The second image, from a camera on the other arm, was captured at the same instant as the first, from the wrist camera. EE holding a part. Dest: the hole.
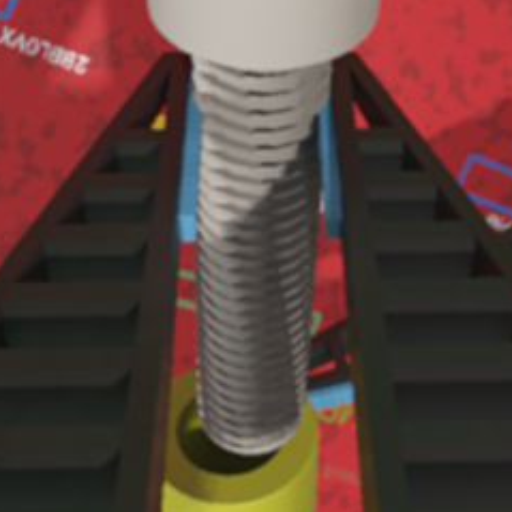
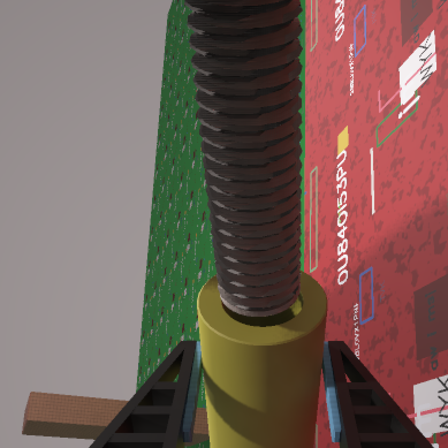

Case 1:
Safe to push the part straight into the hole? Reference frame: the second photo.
Not yet. Swing the part's rear end 2° right, pivoting on its tip. Move the part 0.6 mm right and 3.9 mm away from the camera. Then push it straight in.
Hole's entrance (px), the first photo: x=231, y=428
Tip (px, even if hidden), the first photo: x=251, y=409
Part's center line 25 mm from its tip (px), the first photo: x=254, y=320
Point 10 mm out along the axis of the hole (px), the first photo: x=229, y=393
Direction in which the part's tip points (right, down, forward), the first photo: [-0.04, 0.79, 0.61]
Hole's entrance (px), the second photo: x=262, y=299
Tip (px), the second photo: x=259, y=291
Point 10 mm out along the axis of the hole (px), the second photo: x=262, y=267
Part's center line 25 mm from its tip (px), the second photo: x=254, y=199
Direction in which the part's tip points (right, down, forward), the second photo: [0.03, 0.70, 0.71]
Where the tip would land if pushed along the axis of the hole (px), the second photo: x=259, y=309
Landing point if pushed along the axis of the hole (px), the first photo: x=252, y=428
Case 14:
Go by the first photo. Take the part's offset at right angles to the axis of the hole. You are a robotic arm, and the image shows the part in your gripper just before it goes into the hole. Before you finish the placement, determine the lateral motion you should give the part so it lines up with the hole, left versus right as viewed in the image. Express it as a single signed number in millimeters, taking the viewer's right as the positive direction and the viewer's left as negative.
-3.9 mm
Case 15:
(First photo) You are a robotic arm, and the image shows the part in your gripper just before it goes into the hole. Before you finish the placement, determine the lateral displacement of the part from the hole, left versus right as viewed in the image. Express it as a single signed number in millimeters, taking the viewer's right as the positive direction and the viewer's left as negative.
+3.9 mm
